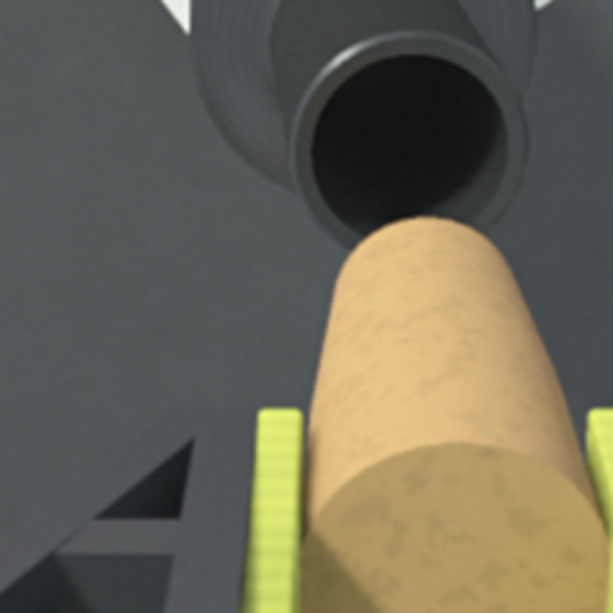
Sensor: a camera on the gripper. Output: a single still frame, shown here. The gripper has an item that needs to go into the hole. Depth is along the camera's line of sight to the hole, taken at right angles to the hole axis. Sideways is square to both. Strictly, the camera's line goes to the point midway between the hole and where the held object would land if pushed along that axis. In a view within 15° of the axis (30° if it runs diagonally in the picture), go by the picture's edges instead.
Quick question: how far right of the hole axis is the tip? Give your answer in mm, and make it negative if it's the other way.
-2.9
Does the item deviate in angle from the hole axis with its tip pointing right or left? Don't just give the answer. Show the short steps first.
Tip at (425, 303)
30 mm back along its center line: (448, 523)
If it were straight, that would be at (493, 505)
The difference has a component of 48.5 px left
At about 18.34 px/mm, that's 48.5 / 18.34 = 2.6 mm
Its tail end leans asin(2.6 / 30) = 5° that way, so its tip points right
Final answer: Right
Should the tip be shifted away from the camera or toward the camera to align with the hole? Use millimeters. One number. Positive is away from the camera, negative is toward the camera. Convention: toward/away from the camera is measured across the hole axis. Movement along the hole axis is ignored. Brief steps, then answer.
Tip at (425, 303), hole at (410, 152)
Gap along the axis ≈ 26.2 mm
Pushed straight in, it lands at (386, 188)
Its miss has a component of 25.5 px away from the camera
Scale that way ≈ 11.55 px/mm
Offset = 25.5 / 11.55 = 2.2 mm
Final answer: -2.2
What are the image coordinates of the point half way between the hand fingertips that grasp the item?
(443, 481)
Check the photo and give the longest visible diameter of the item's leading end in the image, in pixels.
182 px
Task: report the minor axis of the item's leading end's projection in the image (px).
165 px
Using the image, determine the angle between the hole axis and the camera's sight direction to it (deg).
18°
